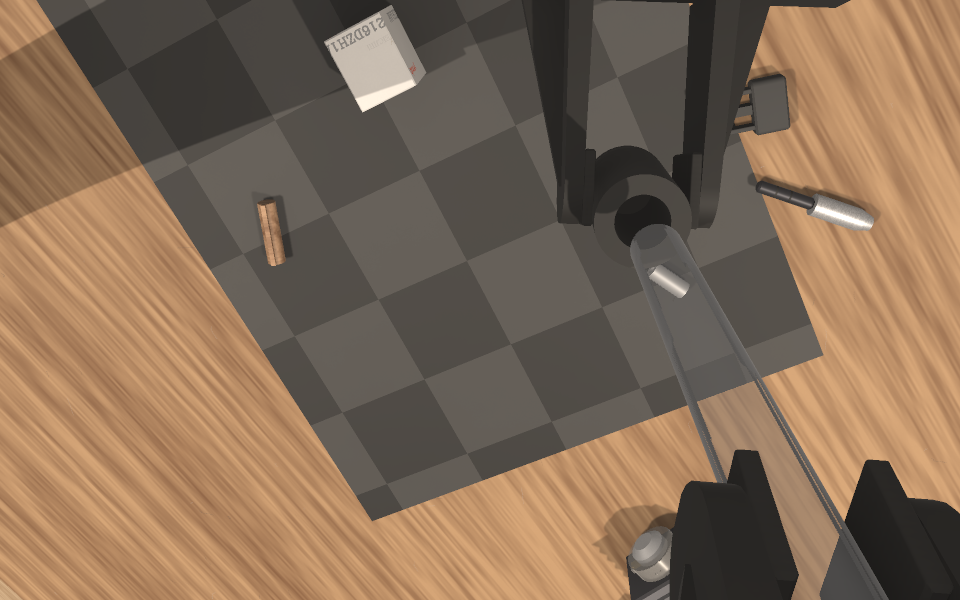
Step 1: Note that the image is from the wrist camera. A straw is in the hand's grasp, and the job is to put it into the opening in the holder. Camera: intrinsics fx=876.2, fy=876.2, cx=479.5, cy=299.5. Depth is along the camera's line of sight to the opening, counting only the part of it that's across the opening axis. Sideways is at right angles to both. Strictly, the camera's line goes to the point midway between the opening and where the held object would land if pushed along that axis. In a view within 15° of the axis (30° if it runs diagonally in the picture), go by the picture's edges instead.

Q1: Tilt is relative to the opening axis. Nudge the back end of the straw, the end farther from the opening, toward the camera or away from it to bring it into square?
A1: Toward the camera
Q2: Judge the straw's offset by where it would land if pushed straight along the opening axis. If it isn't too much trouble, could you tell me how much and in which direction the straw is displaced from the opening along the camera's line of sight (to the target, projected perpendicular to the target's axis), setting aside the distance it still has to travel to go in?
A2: 2.1 mm away from the camera
